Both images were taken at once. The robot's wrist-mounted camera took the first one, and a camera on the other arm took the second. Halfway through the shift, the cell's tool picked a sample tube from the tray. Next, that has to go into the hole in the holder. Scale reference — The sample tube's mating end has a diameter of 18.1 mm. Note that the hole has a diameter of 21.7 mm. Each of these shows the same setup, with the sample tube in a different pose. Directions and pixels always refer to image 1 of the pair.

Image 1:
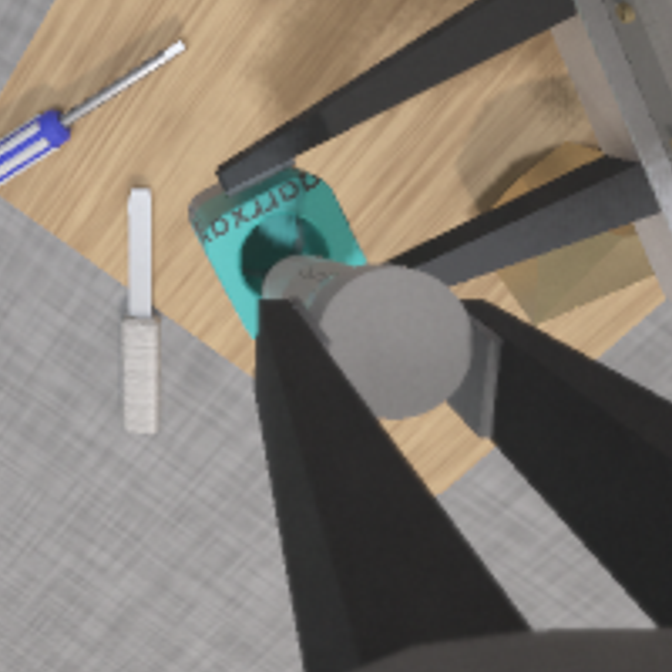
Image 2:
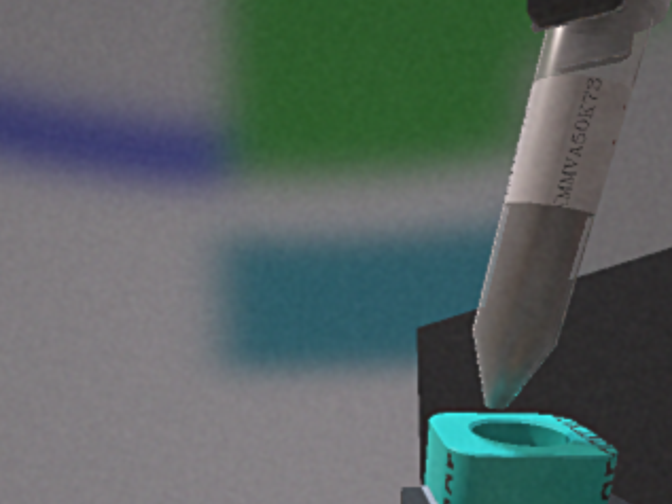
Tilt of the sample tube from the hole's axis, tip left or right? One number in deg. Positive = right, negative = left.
1.9
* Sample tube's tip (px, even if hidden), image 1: (290, 288)

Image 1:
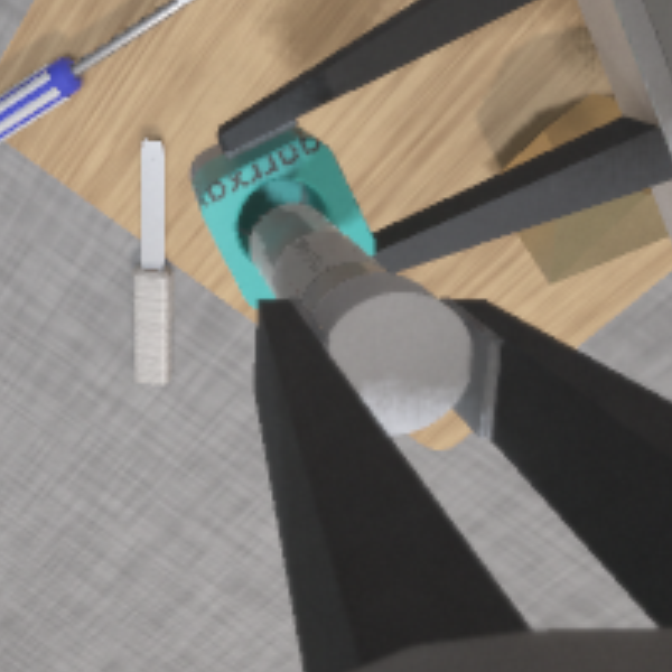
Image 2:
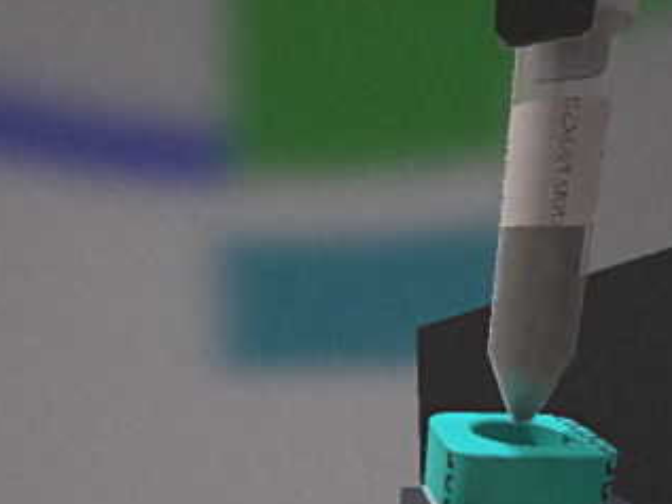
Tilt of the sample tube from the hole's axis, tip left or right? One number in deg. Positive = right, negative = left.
-2.5
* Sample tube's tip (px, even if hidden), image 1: (276, 226)

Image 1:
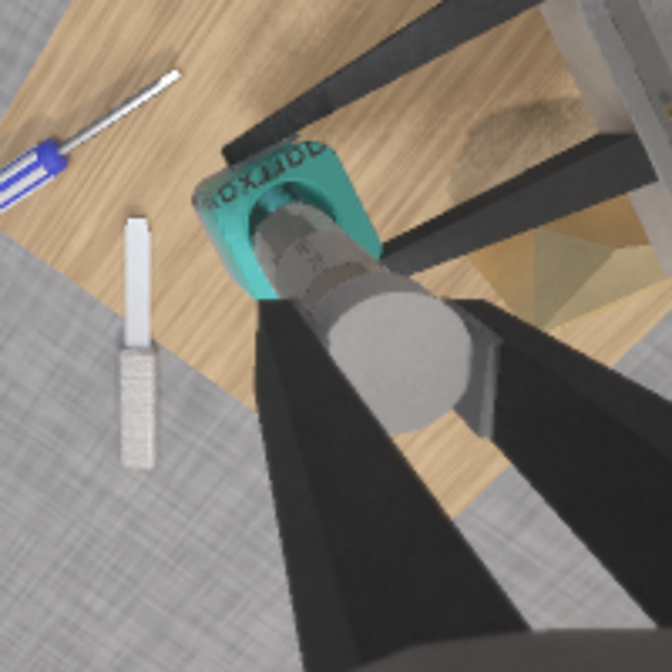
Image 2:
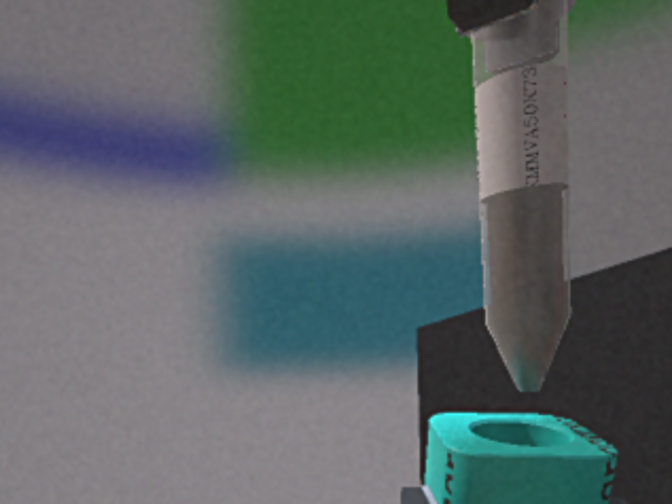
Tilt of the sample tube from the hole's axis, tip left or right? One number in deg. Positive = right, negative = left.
0.7
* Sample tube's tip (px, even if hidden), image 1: (280, 227)

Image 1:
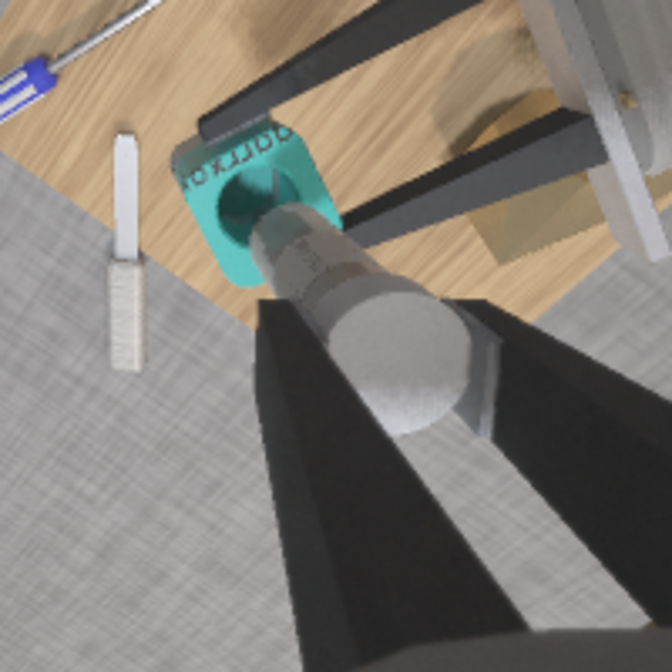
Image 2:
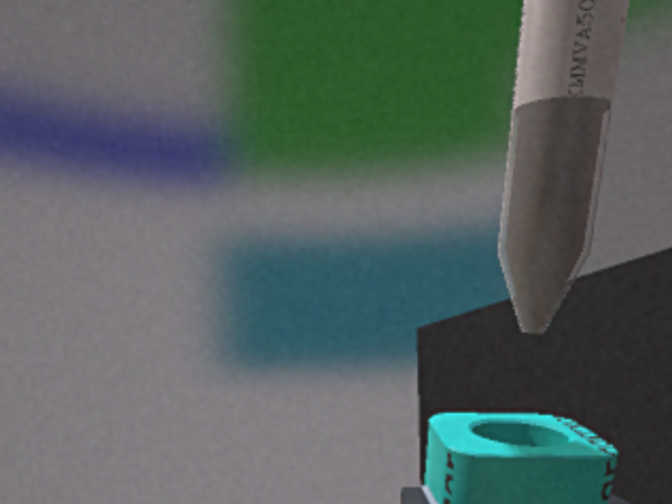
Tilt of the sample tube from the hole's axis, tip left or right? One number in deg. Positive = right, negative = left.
0.0
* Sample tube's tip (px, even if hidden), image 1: (276, 226)

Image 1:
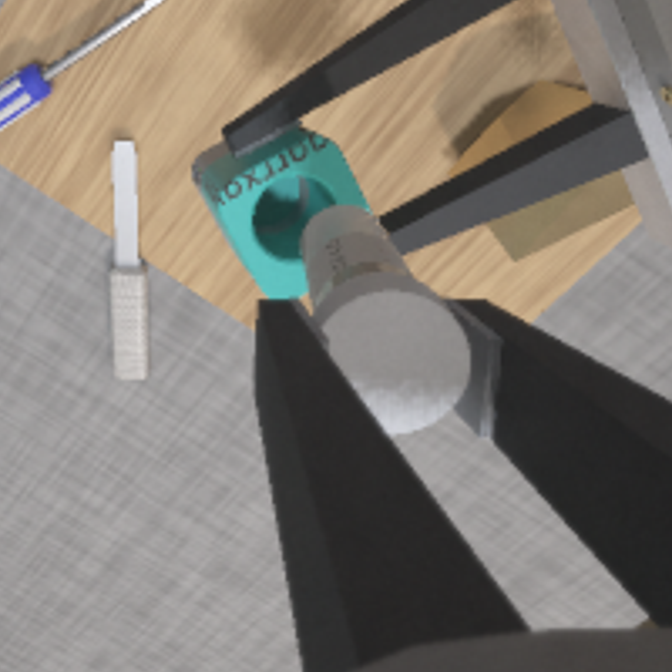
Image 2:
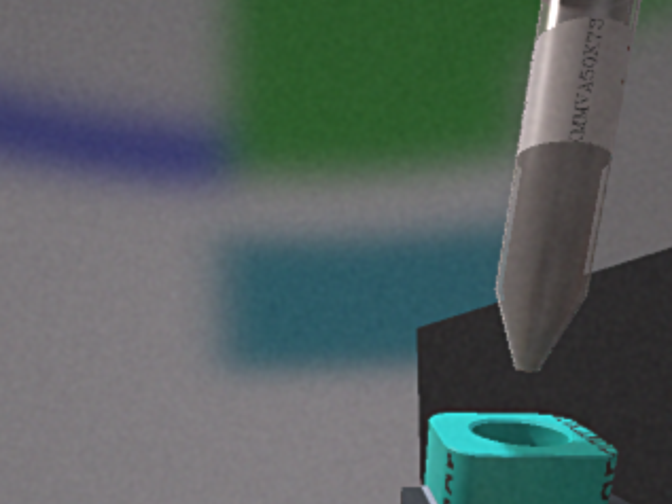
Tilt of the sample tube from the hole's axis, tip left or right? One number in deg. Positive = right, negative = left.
11.9
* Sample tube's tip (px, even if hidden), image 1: (336, 228)
